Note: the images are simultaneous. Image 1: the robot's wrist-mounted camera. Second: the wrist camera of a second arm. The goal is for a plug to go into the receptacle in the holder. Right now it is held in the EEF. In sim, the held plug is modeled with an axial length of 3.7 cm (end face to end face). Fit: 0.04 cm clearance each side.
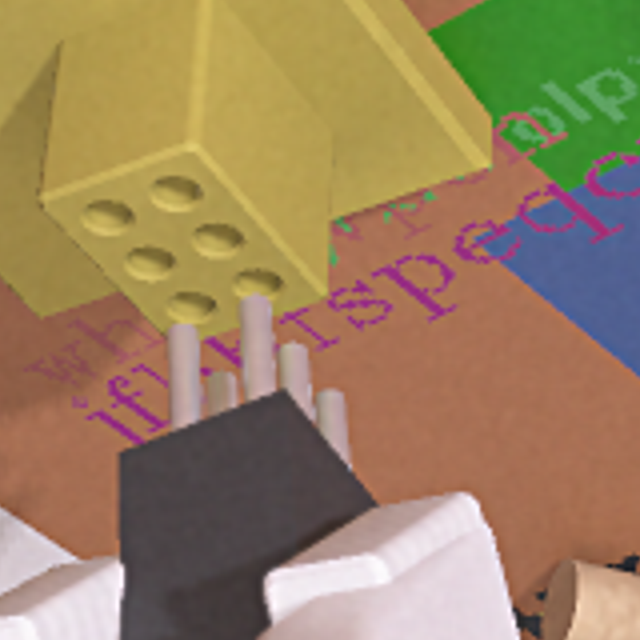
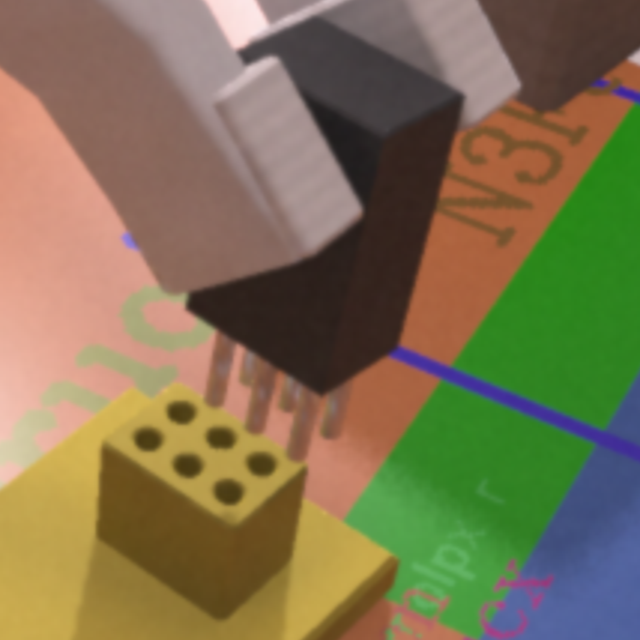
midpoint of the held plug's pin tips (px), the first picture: (256, 367)
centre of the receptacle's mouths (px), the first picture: (183, 252)
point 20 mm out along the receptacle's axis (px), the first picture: (160, 515)
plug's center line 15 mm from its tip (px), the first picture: (269, 558)
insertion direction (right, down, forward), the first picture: [0.06, -0.70, 0.71]
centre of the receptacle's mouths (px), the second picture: (205, 451)
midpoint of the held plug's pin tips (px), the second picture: (271, 417)
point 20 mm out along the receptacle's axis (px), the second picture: (223, 297)
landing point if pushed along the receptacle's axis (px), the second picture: (264, 464)
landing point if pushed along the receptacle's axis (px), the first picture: (261, 287)
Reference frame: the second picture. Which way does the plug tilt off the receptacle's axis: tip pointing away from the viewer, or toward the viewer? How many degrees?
toward, 7 degrees
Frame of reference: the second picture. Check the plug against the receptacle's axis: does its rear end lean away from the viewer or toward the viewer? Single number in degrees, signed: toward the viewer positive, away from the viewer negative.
-7
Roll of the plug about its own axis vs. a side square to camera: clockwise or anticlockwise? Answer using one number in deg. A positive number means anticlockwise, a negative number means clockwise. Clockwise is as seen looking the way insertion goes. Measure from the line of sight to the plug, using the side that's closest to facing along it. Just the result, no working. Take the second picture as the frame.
-32
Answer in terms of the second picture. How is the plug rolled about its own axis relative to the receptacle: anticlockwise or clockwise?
clockwise
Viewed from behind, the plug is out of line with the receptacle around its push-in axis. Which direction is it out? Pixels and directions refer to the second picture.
Clockwise
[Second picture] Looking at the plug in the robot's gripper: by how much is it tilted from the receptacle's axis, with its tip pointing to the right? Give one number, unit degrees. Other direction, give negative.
-3
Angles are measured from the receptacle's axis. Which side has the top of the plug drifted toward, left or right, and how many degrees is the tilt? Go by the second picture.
Right, 3°
